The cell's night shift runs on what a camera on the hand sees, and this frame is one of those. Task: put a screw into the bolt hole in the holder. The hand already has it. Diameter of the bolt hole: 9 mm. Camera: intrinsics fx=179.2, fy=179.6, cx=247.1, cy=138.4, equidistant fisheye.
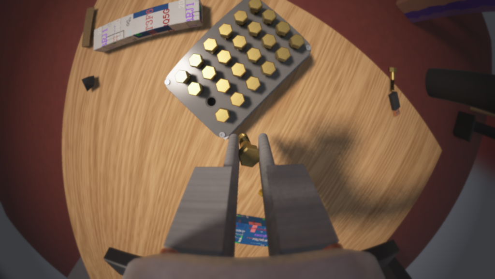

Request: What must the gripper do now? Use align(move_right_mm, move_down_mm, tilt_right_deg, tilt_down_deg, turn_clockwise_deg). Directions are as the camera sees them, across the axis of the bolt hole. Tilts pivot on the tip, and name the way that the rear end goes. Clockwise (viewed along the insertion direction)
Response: align(-32.9, -28.1, -8, -9, 0)
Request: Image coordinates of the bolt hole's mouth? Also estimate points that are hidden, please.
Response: [211, 101]
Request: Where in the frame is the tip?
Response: [243, 137]
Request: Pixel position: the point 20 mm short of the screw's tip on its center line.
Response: [246, 147]
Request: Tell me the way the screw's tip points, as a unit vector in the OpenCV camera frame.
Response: [-0.14, -0.35, 0.93]
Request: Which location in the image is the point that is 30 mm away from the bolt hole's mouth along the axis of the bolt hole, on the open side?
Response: [204, 102]
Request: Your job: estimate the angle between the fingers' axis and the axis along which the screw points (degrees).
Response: 8
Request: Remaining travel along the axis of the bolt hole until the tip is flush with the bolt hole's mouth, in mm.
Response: Unclear when looking along the axis: about 25 to 44 mm. A look from the side would settle it.
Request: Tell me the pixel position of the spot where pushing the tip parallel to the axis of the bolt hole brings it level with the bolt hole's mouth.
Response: [244, 129]
